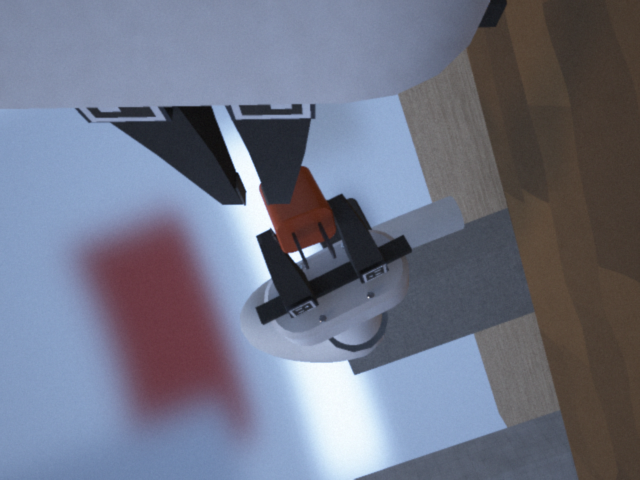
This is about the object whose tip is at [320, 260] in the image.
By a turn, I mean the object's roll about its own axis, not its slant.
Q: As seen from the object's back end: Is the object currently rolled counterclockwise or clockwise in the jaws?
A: Counterclockwise

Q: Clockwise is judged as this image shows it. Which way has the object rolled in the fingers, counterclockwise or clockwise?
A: Clockwise
